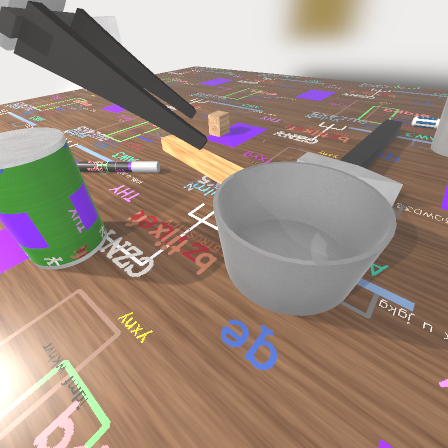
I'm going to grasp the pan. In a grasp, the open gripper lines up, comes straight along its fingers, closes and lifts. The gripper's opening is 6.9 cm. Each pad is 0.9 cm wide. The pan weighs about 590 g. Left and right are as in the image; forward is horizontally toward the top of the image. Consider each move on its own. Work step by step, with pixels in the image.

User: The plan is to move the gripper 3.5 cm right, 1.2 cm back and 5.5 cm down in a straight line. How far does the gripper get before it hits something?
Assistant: Path of the gripper's tip: (198, 127) to (239, 189)
Height above the table: 11.1 cm to 5.5 cm
After 5.2 cm, a finger hits the pan at (221, 161).
Answer: About 5.2 cm

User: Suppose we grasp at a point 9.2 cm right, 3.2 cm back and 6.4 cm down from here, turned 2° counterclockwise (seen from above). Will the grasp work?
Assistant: Open fingertips: (287, 187) and (322, 231)
Their height above the table: 4.7 cm
Way in: a finger hits the pan at (253, 168).
Answer: No

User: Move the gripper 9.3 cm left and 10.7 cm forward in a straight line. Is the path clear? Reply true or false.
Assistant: Path of the gripper's tip: (198, 127) to (127, 99)
Height above the table: 11.1 cm to 11.1 cm
Nothing is in the way.
Answer: true

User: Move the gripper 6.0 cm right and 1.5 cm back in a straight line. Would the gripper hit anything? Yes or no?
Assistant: Path of the gripper's tip: (198, 127) to (272, 131)
Height above the table: 11.1 cm to 11.1 cm
Nothing is in the way.
Answer: No
